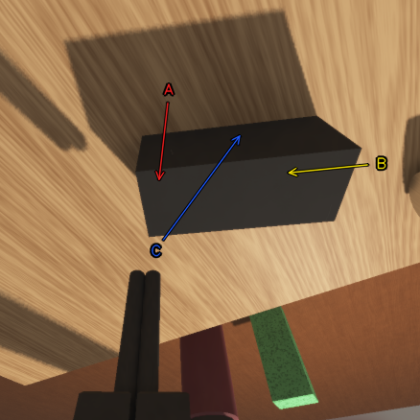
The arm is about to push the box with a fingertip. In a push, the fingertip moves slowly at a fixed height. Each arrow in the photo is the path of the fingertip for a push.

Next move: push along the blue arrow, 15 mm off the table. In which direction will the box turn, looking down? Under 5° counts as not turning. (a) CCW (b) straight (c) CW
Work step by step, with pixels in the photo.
The push goes from [163, 239] to [239, 136].
In the photo, it goes mostly up.
The center of mass is at [233, 176]. Projected to the push's height, it's at [230, 170].
The push's line passes left of the center of mass.
Pushing up, left of the center of mass, turns it clockwise.
Answer: c
